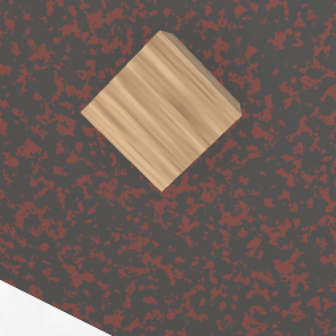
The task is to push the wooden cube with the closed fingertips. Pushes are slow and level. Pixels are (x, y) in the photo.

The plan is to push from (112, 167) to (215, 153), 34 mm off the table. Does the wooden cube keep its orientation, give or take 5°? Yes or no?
No

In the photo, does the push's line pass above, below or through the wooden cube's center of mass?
Below it

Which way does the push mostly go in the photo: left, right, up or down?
right
